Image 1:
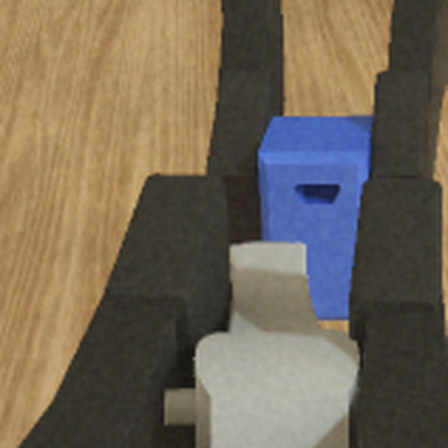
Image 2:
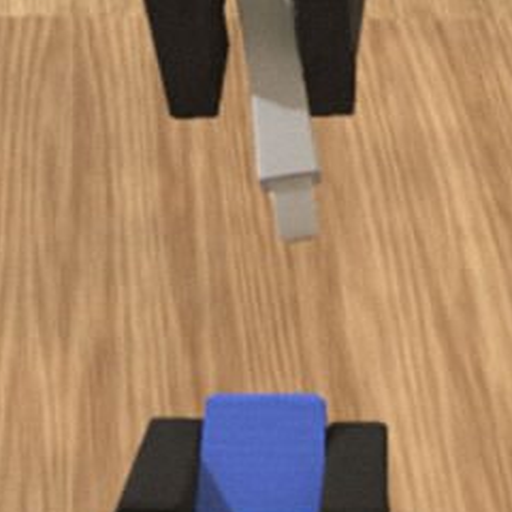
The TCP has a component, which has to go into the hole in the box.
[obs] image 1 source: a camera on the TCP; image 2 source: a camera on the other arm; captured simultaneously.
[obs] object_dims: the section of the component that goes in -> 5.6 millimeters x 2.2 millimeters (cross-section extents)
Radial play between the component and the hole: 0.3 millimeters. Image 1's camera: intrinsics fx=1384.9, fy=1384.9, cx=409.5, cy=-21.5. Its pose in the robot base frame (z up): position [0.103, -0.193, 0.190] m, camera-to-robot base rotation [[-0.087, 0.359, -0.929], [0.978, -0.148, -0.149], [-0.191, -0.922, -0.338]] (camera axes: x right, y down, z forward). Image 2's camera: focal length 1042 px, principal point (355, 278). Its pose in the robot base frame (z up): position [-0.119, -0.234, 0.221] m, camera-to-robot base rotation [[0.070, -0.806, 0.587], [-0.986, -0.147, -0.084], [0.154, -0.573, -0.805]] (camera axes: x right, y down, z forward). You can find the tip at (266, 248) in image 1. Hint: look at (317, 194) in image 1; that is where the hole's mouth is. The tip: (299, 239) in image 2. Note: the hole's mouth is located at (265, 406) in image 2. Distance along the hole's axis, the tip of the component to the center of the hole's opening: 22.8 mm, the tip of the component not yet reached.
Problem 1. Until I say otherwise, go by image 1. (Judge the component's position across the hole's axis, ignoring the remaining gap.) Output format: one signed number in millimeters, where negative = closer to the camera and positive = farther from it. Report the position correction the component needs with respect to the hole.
1.3
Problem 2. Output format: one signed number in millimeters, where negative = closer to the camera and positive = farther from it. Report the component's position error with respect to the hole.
-1.3
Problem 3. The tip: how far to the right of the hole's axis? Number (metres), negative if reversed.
-0.0042
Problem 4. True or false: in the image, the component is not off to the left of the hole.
False
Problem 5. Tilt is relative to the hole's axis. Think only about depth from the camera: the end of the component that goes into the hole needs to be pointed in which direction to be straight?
Toward the camera
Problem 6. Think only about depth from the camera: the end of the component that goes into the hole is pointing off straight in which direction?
Away from the camera
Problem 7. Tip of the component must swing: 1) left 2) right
2
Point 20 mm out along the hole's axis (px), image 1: (300, 258)
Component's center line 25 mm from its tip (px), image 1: (270, 308)
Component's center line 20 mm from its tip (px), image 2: (280, 106)
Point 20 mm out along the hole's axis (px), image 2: (273, 267)
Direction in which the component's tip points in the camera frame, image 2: [0.15, 0.94, -0.30]
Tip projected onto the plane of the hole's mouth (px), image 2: (292, 399)
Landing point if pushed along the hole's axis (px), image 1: (289, 177)
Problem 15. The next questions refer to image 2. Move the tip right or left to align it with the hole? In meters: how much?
0.0033 m left
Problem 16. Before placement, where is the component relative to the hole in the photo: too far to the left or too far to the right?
It's too far to the right.
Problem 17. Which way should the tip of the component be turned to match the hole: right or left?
Left
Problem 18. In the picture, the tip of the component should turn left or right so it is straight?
left
